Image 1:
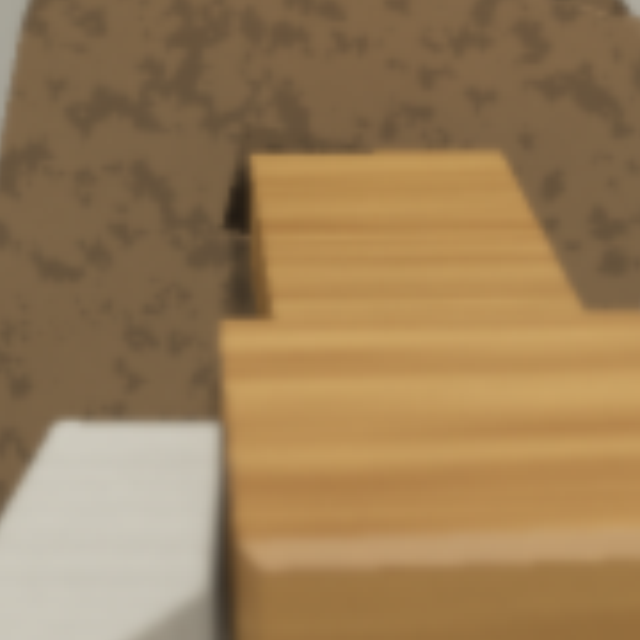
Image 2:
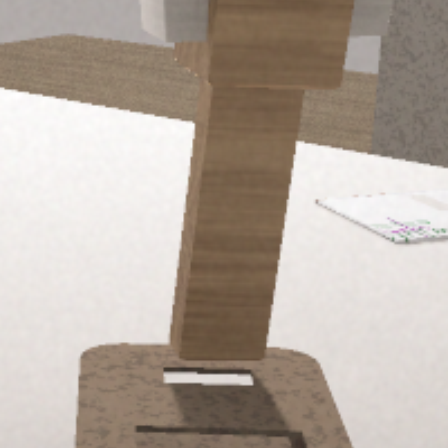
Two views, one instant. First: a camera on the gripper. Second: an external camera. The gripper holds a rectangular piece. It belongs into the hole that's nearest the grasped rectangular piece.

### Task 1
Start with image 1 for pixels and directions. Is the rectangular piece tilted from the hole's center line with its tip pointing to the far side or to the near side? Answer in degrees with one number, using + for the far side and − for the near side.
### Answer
-2.0
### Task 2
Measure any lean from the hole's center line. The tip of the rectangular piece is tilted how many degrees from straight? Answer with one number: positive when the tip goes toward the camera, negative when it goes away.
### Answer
+2.0°
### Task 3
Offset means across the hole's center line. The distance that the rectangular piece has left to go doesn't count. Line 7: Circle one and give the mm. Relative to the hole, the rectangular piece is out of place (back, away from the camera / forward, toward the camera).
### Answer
Forward, toward the camera, 1.0 mm
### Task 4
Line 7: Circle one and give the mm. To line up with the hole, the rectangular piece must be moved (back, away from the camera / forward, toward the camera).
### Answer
Back, away from the camera, 1.0 mm
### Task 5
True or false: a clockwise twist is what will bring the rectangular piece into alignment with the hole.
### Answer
True
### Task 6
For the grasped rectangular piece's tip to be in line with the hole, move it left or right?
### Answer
Left
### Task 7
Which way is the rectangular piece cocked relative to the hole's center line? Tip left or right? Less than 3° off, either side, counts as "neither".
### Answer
Left
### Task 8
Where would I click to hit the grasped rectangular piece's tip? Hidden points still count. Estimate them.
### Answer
[374, 205]
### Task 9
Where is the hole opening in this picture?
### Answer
[352, 203]
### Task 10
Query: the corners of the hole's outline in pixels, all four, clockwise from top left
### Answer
[243, 122], [484, 172], [458, 282], [220, 234]
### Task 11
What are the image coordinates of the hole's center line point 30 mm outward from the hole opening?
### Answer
[357, 303]
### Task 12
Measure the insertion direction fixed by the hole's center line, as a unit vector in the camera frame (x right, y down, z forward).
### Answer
[0.00, -0.27, 0.96]
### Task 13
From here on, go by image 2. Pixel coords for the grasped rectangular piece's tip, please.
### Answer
[215, 354]
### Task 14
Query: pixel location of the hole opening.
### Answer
[208, 375]
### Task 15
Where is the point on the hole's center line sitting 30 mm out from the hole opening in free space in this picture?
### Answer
[214, 261]
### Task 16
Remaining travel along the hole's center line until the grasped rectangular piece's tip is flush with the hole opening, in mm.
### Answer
5.2 mm
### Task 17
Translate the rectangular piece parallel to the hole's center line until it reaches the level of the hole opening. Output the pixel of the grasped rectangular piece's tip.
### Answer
[214, 373]
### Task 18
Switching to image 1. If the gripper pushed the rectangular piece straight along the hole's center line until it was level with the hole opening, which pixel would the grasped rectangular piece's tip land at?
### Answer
[373, 190]
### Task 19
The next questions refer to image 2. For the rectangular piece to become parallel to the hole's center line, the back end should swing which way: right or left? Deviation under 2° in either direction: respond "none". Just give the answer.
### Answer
Left
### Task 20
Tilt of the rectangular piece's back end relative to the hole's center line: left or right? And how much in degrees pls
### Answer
Right, 4.2°
